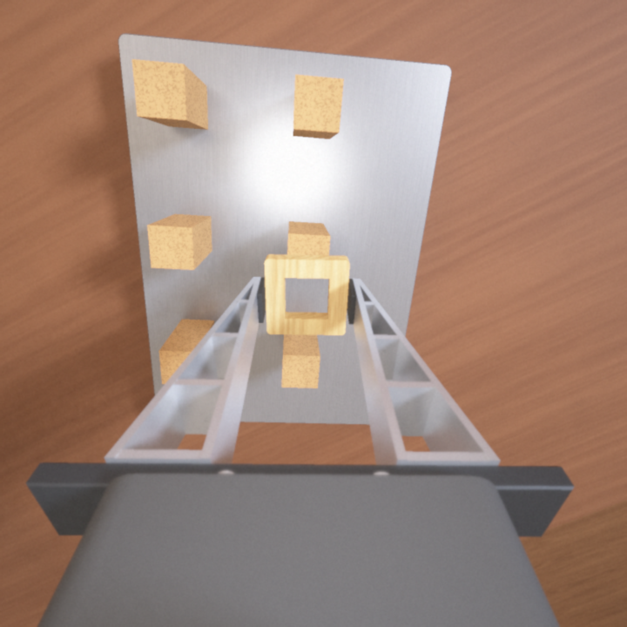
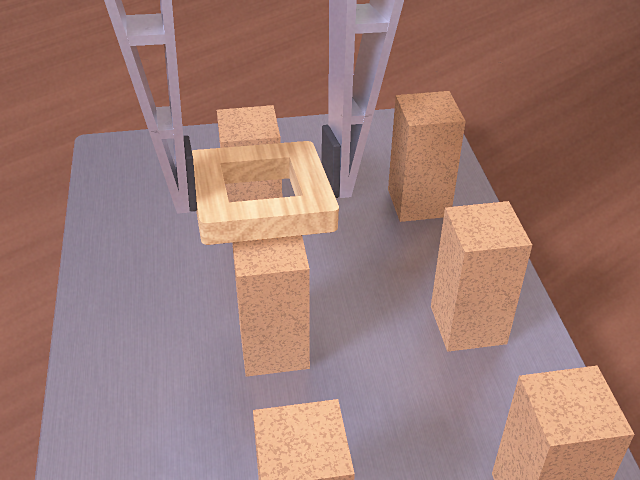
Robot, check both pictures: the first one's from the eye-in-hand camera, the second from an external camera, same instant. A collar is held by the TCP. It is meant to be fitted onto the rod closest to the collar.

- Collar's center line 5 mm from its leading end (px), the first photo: (306, 296)
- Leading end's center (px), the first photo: (306, 292)

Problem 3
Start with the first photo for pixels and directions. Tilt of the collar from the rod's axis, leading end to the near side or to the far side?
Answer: Near side

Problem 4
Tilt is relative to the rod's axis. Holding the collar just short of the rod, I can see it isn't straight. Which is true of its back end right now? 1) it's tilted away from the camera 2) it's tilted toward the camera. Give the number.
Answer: 1
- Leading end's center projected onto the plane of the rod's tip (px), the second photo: (261, 209)
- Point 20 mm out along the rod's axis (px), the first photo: (310, 266)
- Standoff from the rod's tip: 3.4 mm
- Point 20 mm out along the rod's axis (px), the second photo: (266, 193)

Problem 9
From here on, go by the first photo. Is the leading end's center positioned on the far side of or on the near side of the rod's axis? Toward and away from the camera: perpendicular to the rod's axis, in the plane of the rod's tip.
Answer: Far side

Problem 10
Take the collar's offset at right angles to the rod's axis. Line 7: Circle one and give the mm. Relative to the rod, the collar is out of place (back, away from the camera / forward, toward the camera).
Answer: Back, away from the camera, 17.6 mm

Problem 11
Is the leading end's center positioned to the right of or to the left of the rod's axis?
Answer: Left
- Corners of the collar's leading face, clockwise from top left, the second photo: (189, 171), (311, 161), (339, 232), (201, 246)
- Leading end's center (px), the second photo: (260, 200)
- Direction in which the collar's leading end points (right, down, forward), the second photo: [-0.03, 0.80, 0.60]
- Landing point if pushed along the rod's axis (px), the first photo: (306, 290)
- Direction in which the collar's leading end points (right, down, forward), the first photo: [-0.01, -0.44, 0.90]
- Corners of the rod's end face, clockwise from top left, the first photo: (288, 233), (330, 236), (327, 276), (286, 274)

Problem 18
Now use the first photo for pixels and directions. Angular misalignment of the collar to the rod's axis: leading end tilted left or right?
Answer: Right

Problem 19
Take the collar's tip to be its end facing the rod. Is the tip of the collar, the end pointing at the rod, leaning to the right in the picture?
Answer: Yes

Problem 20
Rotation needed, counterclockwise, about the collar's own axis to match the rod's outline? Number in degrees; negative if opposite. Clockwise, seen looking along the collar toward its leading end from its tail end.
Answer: -3
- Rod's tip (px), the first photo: (308, 255)
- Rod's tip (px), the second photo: (269, 248)
